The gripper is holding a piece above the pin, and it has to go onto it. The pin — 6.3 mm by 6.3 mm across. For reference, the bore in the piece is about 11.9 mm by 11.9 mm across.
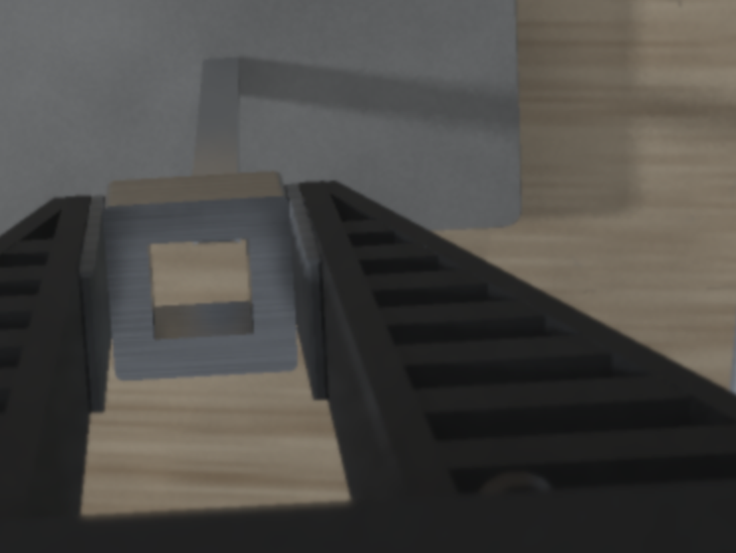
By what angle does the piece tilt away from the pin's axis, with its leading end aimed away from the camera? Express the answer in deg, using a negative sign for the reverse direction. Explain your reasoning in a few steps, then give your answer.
Leading end at (199, 258)
10 mm back along its center line: (201, 295)
If it were straight, that would be at (196, 302)
The difference has a component of 6.5 px towards the camera
At about 7.75 px/mm, that's 6.5 / 7.75 = 0.8 mm
Its back end leans asin(0.8 / 10) = 5° that way, so its leading end points away from the camera
=> +5
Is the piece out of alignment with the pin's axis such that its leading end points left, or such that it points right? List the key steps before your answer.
Leading end at (199, 258)
10 mm back along its center line: (201, 295)
If it were straight, that would be at (196, 302)
The difference has a component of 5.0 px right
At about 8.58 px/mm, that's 5.0 / 8.58 = 0.6 mm
Its back end leans asin(0.6 / 10) = 3° that way, so its leading end points left
=> Left
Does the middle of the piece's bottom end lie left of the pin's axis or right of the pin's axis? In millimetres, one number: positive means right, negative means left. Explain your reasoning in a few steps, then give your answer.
Leading end at (199, 258), pin at (215, 225)
Gap along the axis ≈ 8.6 mm
Pushed straight on, it lands at (201, 225)
Its miss has a component of 13.9 px left
Scale that way ≈ 7.55 px/mm
Offset = 13.9 / 7.55 = 1.8 mm
=> -1.8
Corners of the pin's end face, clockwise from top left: (195, 209), (232, 207), (234, 241), (198, 242)
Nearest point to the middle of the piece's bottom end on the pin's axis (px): (213, 258)
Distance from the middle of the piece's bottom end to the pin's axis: 1.8 mm
